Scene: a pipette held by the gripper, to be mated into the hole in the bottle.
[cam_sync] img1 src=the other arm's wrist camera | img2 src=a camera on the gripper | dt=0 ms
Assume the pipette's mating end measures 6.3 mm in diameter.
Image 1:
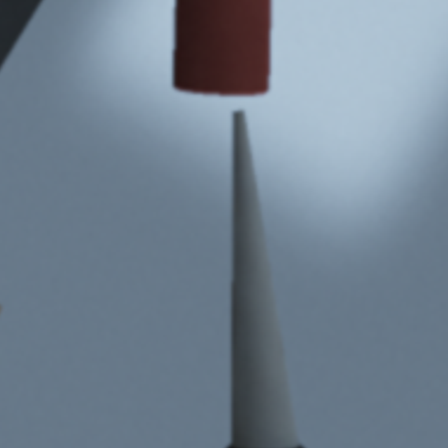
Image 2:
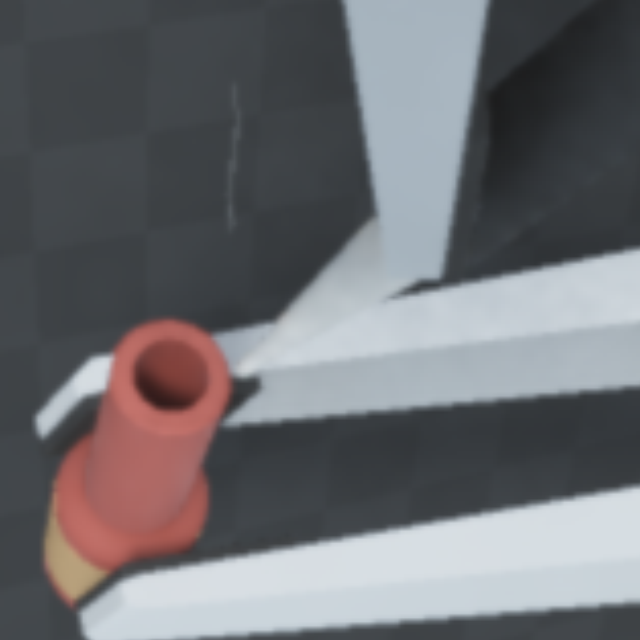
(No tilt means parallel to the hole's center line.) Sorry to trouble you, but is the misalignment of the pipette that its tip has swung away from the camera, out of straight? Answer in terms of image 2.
No
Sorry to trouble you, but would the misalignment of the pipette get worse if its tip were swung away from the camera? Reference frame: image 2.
No
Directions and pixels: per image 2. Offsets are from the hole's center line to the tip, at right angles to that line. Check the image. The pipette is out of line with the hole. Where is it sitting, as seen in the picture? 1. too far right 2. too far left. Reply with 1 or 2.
1
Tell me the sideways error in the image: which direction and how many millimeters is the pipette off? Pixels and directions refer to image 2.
Right, 5.5 mm
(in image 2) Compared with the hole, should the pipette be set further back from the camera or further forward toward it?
Further forward
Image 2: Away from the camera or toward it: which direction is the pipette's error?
Away from the camera.
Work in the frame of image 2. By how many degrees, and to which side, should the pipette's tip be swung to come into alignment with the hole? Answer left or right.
15 degrees, right
